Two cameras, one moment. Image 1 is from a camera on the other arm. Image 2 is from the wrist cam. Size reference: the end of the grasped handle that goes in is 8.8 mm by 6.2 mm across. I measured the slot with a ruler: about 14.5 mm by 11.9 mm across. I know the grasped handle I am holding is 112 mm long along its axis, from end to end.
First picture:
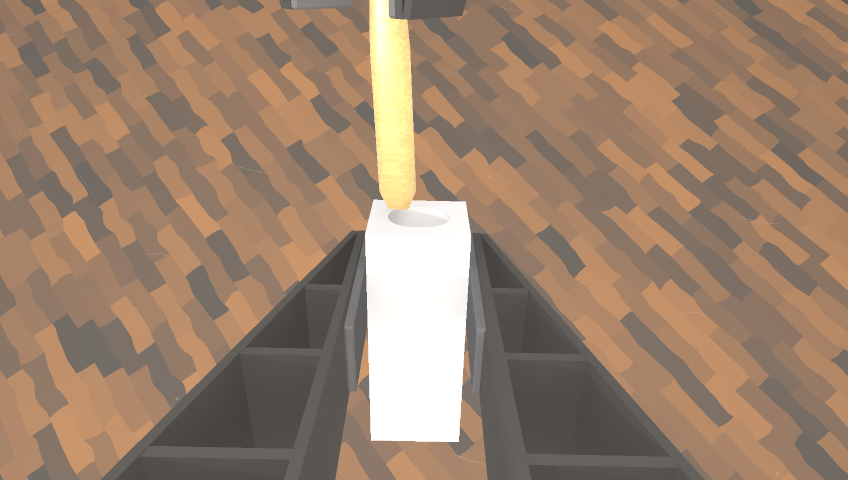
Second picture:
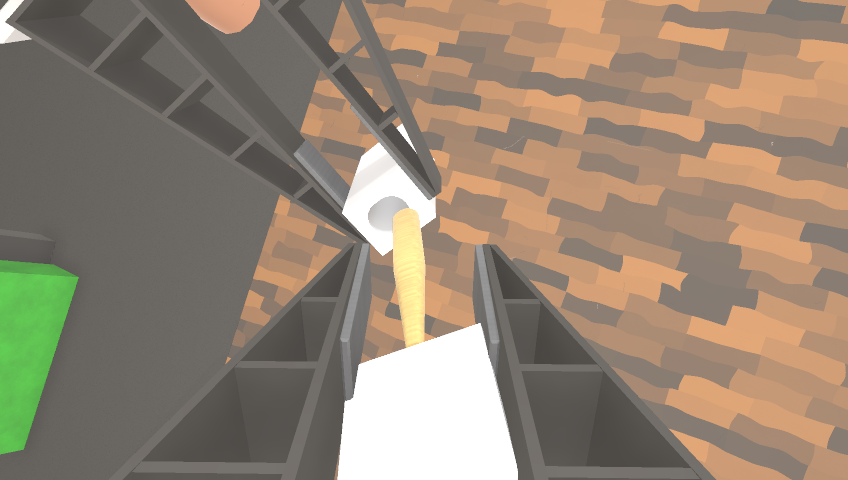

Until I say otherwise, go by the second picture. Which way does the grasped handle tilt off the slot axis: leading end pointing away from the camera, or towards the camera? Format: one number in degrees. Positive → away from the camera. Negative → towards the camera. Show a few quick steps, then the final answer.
Leading end at (405, 214)
50 mm back along its center line: (411, 294)
If it were straight, that would be at (397, 295)
The difference has a component of 1.7 px towards the camera
At about 3.45 px/mm, that's 1.7 / 3.45 = 0.5 mm
Its rear end leans asin(0.5 / 50) = 1° that way, so its leading end points away from the camera
=> 1
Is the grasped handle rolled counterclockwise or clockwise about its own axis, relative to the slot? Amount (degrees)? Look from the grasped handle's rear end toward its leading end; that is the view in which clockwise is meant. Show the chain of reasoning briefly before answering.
Across its leading end, its midline runs from (398, 216) to (413, 211)
Matched to the slot, that would run from (399, 218) to (411, 209)
So it's rolled about 19° clockwise
=> Clockwise, 19 deg
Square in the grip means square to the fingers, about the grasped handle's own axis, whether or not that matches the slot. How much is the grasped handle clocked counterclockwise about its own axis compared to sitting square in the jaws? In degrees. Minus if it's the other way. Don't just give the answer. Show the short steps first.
Across its leading end, its midline runs from (398, 216) to (413, 211)
Square in the fingers, that would run from (397, 214) to (413, 213)
So it's rolled about 21° counterclockwise
=> 21
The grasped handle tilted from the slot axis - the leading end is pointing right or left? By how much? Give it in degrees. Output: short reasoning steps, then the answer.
Leading end at (405, 214)
50 mm back along its center line: (411, 294)
If it were straight, that would be at (397, 295)
The difference has a component of 13.6 px right
At about 4.03 px/mm, that's 13.6 / 4.03 = 3.4 mm
Its rear end leans asin(3.4 / 50) = 4° that way, so its leading end points left
=> Left, 4 deg
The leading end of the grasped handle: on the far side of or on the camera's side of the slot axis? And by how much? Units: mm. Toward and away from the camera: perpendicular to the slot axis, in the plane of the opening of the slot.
Camera's side, 1.7 mm
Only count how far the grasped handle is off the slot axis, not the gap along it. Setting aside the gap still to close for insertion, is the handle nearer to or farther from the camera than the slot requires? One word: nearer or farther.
nearer
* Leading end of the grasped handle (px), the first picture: (398, 206)
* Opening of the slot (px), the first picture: (418, 216)
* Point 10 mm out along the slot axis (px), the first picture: (419, 176)
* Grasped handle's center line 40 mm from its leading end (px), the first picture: (388, 27)
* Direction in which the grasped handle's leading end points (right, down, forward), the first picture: [0.03, 0.92, 0.39]
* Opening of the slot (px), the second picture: (388, 215)
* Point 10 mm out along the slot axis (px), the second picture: (386, 227)
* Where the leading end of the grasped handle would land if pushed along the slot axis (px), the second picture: (405, 212)
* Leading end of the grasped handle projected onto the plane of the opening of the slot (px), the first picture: (398, 211)
